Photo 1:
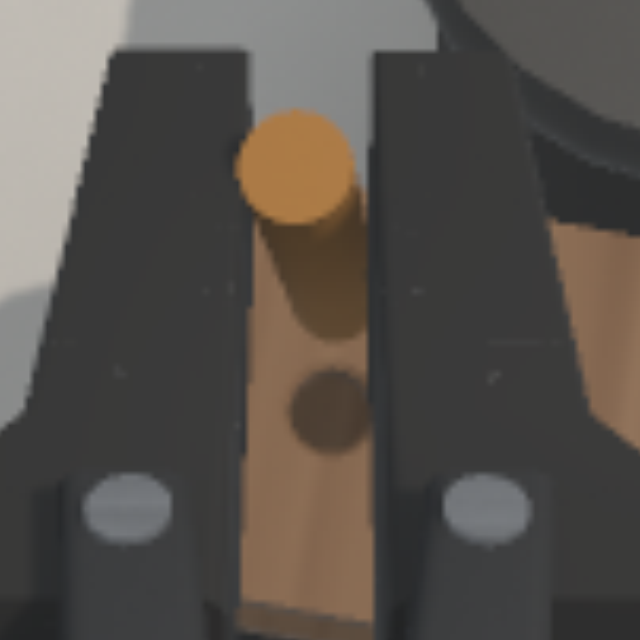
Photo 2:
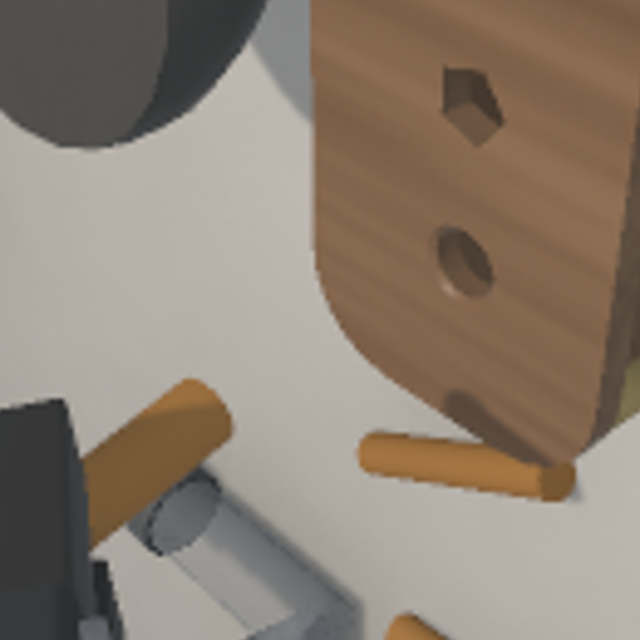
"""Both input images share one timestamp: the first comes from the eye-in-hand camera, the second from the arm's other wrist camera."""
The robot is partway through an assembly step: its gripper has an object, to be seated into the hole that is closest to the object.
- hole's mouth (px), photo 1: (330, 408)
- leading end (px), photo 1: (335, 297)
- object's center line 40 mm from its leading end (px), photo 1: (299, 177)
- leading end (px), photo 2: (206, 410)
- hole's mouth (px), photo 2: (460, 266)
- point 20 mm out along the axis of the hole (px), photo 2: (317, 350)
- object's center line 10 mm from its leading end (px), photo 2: (133, 466)
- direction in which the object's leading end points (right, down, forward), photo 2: [0.73, -0.55, 0.40]
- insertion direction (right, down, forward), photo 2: [0.81, -0.46, 0.37]
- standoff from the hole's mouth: 33.9 mm
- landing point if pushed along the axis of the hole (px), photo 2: (454, 264)
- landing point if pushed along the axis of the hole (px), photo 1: (330, 400)
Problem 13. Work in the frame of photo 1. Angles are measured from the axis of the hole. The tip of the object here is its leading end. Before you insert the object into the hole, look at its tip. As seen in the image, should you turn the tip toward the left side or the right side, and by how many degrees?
The left side, 4 degrees
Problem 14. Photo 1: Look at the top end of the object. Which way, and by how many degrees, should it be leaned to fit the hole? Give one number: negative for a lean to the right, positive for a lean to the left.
-4°
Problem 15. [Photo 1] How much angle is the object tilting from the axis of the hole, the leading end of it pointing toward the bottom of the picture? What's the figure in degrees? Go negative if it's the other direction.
-6
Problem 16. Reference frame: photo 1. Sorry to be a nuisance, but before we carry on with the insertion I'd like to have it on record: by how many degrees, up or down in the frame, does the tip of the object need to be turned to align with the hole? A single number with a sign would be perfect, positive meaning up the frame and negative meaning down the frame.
-6°
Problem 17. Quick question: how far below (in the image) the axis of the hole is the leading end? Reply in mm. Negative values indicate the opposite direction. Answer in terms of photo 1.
-0.8
